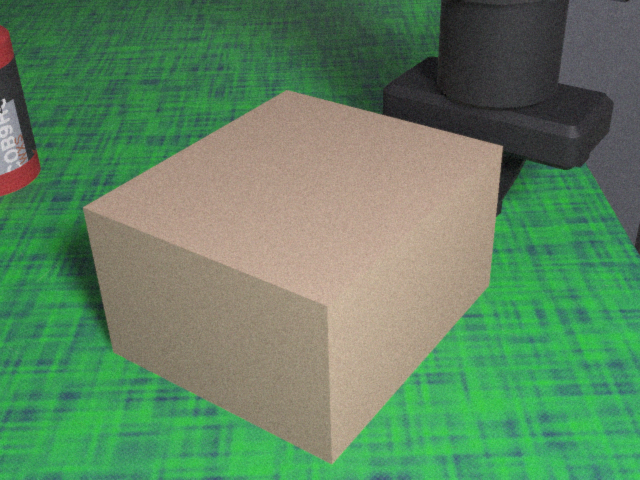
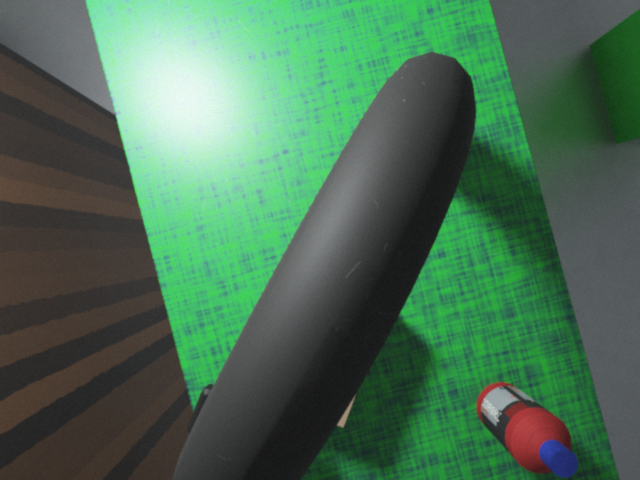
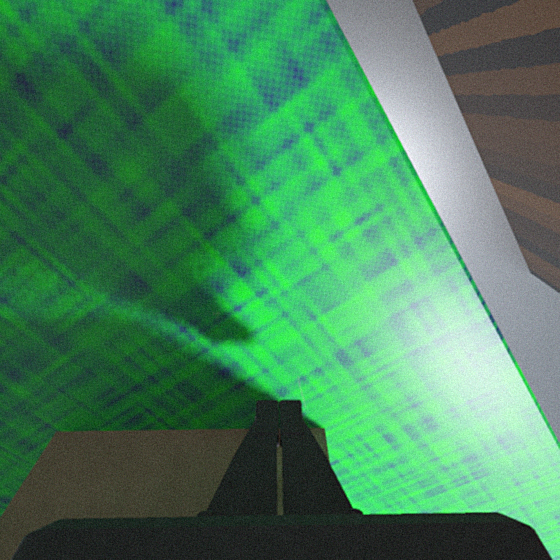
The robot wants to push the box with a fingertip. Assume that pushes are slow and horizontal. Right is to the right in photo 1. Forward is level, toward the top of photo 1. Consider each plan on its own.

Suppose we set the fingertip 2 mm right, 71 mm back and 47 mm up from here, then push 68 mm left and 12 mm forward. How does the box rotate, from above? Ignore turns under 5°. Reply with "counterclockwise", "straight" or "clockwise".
counterclockwise

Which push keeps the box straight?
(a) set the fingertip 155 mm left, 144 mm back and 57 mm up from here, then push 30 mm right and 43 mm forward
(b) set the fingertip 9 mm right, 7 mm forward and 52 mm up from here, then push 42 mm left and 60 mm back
(a)

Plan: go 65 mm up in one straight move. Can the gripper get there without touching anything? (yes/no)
yes
